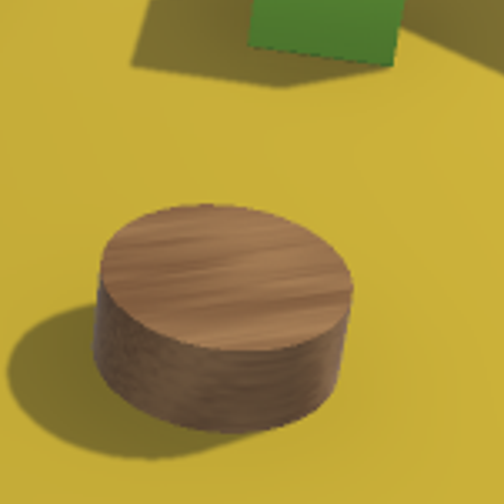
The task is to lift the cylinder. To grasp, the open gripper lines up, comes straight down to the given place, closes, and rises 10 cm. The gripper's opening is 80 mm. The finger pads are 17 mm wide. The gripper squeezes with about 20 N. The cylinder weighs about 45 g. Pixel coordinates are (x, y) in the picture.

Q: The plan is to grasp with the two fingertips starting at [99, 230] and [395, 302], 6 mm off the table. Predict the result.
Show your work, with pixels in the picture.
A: Way in: clear.
The fingers overlap it by 19 mm from their tips.
They only catch its edge, so the first finger pushes it aside.
Answer: A finger catches its edge, and pushes it aside.
